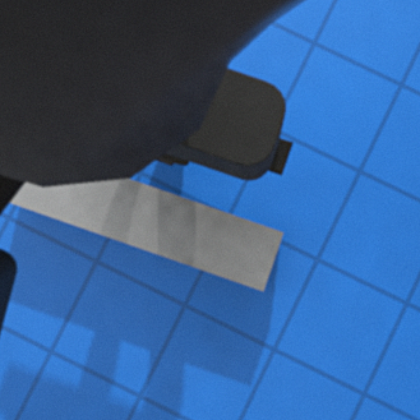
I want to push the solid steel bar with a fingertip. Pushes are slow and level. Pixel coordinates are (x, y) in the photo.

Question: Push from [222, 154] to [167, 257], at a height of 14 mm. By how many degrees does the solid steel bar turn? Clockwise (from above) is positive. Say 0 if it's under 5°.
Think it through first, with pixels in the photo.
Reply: In the photo, it goes mostly down.
The center of mass is at [146, 216].
The push's line passes right of the center of mass.
Pushing down, right of the center of mass, turns it clockwise.
Answer: 33
